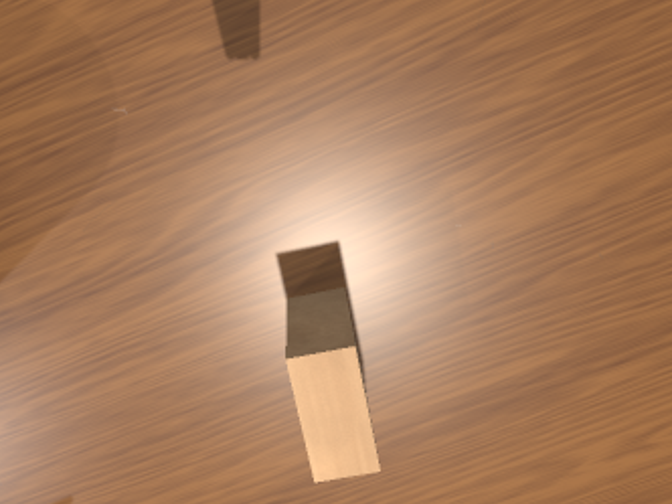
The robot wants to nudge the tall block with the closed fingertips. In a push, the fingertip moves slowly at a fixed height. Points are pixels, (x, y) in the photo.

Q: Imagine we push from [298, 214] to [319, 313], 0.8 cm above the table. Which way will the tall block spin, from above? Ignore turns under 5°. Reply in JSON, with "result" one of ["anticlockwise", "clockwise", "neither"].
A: {"result": "neither"}
